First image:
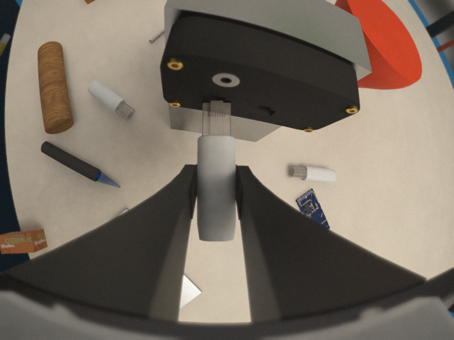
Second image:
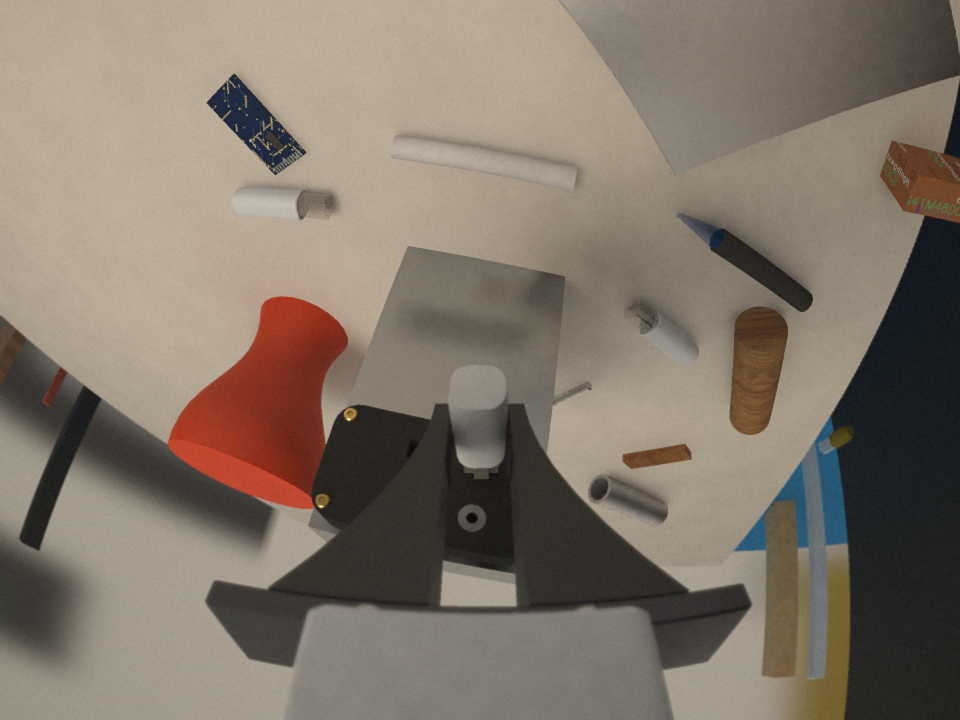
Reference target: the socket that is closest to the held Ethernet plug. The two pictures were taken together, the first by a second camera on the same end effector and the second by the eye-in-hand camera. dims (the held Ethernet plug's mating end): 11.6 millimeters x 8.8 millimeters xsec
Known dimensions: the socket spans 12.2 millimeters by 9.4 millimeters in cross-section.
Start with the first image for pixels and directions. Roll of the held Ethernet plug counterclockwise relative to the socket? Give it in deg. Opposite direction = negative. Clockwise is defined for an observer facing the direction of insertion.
10
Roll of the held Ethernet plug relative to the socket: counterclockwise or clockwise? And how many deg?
10 degrees counterclockwise
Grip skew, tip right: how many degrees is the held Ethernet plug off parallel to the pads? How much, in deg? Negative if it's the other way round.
-1
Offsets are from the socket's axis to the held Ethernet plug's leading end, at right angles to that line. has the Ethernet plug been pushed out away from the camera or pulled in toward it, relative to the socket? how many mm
pulled in toward the camera, 1.1 mm
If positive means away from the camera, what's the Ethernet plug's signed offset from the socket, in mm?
-1.1 mm
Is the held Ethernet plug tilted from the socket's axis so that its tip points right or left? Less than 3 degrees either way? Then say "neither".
Left
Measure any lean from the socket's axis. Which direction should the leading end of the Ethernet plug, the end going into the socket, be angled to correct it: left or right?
right
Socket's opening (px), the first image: [215, 102]
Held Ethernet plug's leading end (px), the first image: [216, 105]
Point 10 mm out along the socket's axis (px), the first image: [213, 123]
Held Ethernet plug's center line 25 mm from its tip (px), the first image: [216, 162]
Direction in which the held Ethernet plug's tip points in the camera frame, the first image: [0.00, -0.99, 0.10]
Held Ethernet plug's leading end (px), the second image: [481, 464]
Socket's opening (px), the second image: [482, 463]
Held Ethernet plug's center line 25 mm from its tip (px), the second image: [480, 436]
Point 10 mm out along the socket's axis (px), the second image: [485, 453]
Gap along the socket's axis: 2.0 mm
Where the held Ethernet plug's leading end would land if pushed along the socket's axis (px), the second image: [480, 466]
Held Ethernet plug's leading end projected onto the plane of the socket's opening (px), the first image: [217, 101]
